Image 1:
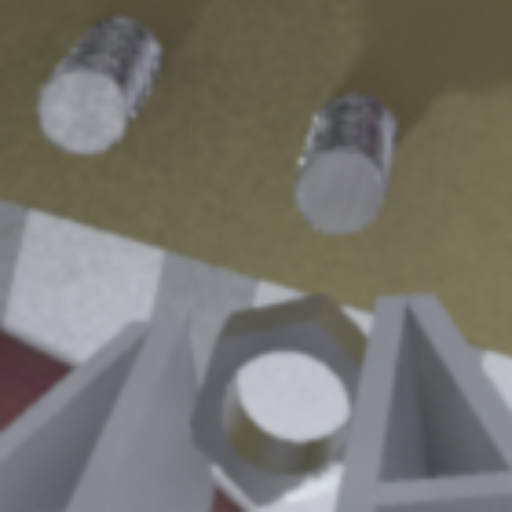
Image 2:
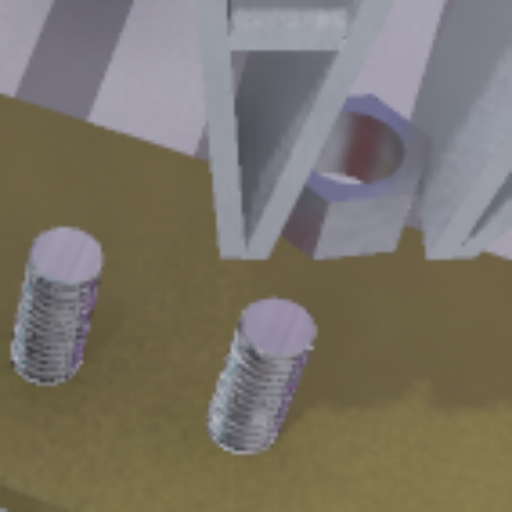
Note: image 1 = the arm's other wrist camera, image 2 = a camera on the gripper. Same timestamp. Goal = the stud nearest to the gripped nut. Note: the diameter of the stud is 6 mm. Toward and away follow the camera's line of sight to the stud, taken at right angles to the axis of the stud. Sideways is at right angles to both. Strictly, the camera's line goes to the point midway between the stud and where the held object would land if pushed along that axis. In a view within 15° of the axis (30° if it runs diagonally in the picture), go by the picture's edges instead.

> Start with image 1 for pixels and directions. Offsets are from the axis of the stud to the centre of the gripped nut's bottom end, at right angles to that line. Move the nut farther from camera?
No
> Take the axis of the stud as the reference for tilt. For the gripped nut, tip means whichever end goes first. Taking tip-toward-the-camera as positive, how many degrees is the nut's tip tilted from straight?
-4 degrees
